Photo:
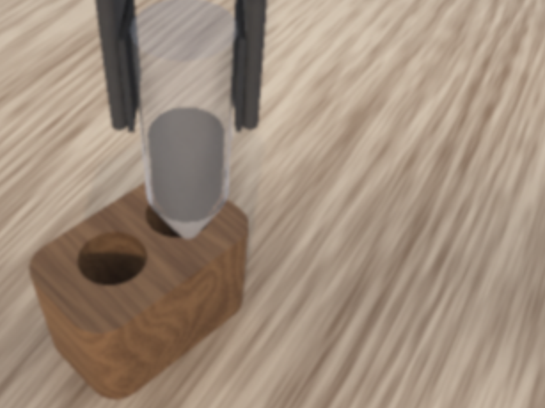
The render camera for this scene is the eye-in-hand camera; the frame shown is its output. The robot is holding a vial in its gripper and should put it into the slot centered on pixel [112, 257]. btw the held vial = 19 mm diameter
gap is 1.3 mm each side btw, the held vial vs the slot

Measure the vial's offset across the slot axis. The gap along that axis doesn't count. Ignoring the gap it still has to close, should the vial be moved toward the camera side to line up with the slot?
No
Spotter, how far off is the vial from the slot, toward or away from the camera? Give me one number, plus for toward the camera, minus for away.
+19.1 mm
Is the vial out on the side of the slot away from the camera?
No
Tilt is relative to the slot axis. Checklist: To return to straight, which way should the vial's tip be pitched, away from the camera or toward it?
The tip should be pitched 7.7° toward the camera.
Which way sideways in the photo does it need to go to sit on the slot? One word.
left
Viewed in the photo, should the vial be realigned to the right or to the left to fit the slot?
Left
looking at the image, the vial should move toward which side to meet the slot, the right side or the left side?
the left side
